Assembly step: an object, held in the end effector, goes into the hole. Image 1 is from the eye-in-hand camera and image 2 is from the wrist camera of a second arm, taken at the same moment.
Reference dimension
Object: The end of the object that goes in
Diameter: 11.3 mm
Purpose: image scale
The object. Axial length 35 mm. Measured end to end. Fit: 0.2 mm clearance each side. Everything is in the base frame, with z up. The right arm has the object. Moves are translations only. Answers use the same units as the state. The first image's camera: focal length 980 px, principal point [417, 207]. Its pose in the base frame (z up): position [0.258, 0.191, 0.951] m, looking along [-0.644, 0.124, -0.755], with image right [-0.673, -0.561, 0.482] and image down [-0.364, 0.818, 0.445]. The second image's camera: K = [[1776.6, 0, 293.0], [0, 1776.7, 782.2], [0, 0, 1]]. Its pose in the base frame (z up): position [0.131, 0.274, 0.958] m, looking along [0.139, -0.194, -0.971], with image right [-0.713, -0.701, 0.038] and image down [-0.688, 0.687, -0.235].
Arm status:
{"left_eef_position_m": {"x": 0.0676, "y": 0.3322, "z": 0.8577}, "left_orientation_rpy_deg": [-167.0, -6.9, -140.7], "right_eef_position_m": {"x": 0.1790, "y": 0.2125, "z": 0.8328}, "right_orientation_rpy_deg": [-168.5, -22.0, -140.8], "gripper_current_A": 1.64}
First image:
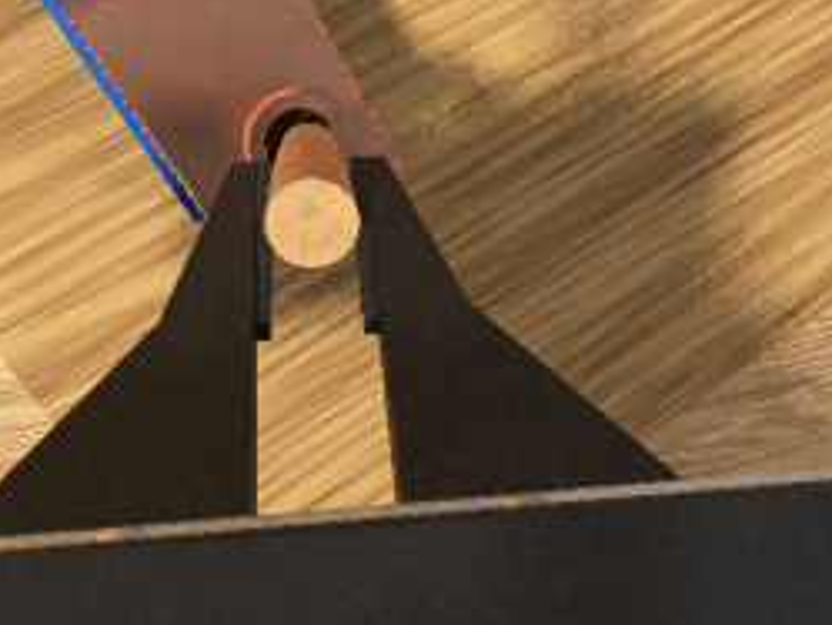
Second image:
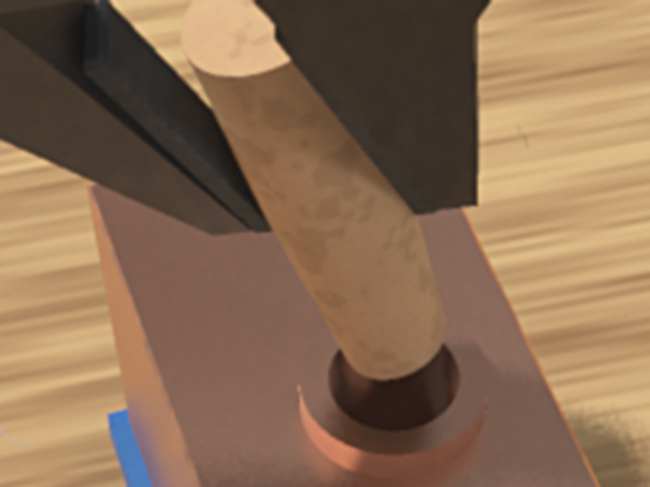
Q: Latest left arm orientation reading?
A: [-167.0, -6.9, -140.7]
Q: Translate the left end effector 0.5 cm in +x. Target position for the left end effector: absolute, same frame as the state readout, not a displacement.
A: {"x": 0.0726, "y": 0.3322, "z": 0.8577}
